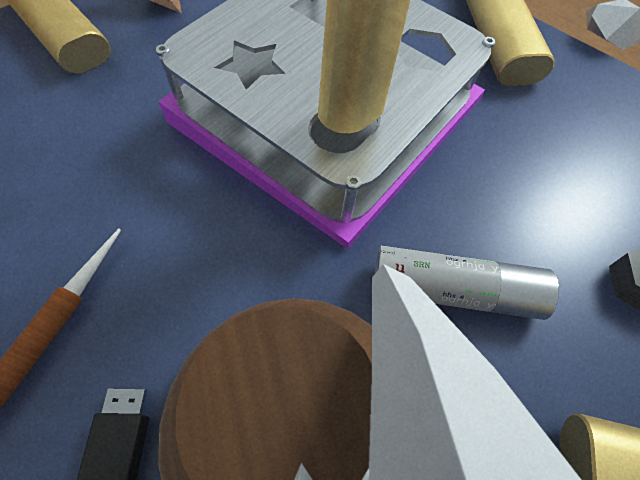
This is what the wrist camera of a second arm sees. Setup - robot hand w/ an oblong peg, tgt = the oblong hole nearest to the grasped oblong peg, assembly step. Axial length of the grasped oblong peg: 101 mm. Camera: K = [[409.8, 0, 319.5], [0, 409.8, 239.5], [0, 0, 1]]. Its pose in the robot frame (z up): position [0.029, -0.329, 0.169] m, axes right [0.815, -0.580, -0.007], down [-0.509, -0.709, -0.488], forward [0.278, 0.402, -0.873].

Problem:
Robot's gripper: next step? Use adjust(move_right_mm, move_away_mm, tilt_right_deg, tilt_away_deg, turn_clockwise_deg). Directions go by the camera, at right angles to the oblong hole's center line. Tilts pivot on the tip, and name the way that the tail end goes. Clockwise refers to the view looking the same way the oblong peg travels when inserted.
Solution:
adjust(-1.9, -1.1, 0, -7, -4)
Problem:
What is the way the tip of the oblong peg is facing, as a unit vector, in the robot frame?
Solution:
[-0.11, -0.02, -0.99]
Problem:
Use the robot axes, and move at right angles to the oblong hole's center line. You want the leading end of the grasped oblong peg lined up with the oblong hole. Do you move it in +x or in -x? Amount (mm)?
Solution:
2 mm -x
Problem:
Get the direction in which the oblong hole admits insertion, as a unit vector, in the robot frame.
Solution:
[-0.02, 0.07, -1.00]
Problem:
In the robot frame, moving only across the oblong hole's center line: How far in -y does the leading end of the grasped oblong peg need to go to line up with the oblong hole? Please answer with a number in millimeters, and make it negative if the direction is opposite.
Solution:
-1
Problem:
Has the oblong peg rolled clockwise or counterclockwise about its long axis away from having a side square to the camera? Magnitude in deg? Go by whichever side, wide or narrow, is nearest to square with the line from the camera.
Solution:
35° clockwise
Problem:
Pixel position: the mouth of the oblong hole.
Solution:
(344, 123)
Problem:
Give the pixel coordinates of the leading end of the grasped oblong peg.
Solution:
(351, 111)
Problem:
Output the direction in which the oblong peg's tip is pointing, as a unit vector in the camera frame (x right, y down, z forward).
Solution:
[-0.07, 0.55, 0.83]
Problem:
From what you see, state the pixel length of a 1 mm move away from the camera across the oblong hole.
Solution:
1.8
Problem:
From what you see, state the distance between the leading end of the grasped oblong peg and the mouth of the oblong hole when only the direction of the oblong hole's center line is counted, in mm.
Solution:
6
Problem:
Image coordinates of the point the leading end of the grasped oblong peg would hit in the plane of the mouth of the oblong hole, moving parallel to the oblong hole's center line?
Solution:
(349, 122)
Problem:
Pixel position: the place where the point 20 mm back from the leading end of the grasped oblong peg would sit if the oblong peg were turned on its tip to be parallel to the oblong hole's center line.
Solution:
(357, 73)
